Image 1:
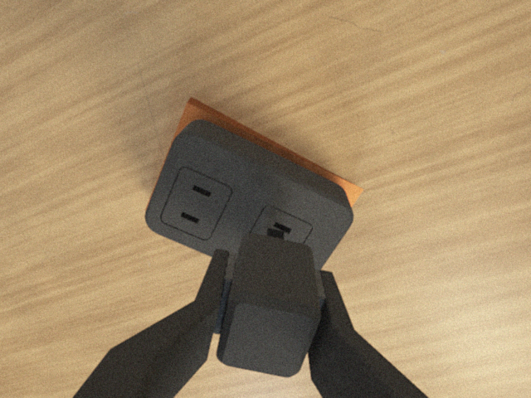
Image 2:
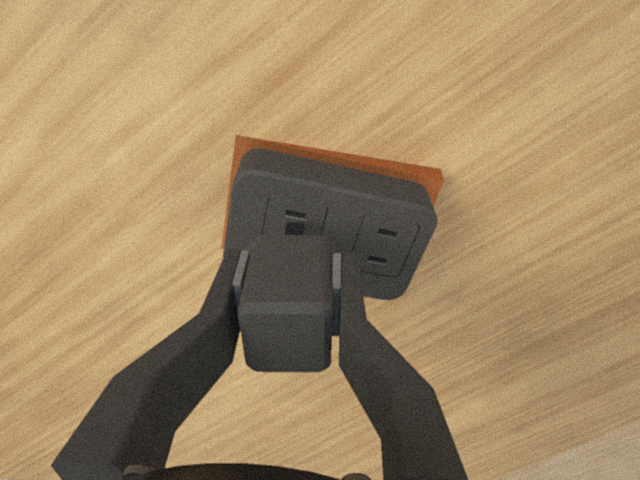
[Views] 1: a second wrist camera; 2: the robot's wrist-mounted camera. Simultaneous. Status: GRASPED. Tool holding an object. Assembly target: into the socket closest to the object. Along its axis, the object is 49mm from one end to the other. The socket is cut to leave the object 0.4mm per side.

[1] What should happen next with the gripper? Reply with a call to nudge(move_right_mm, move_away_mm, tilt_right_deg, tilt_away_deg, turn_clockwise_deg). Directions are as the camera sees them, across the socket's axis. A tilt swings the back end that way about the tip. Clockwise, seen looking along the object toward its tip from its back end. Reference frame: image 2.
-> nudge(-1.6, -0.6, 0, 0, 13)
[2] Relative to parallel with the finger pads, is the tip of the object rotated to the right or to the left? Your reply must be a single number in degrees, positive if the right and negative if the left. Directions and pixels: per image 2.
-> -2
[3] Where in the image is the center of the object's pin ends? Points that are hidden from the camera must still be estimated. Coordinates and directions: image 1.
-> (271, 244)
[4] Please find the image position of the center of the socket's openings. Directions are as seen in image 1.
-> (275, 240)
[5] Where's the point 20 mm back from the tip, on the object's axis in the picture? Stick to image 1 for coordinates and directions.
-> (269, 276)
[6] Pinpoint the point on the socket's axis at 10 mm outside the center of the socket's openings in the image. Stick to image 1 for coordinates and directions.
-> (274, 254)
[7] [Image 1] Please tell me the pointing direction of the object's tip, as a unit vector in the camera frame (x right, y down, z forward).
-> [0.04, -0.43, 0.90]
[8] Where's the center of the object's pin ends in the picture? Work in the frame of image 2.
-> (295, 238)
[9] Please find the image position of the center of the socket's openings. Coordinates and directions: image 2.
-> (292, 229)
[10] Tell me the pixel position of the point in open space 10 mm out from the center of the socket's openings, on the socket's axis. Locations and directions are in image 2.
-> (290, 245)
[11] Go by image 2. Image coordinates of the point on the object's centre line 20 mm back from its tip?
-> (292, 274)
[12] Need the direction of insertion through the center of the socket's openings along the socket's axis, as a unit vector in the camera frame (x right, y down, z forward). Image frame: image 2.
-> [0.00, -0.59, 0.81]
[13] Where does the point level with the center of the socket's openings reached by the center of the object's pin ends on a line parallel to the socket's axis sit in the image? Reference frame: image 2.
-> (296, 231)
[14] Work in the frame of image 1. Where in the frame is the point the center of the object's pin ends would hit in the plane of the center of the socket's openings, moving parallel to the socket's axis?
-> (272, 238)
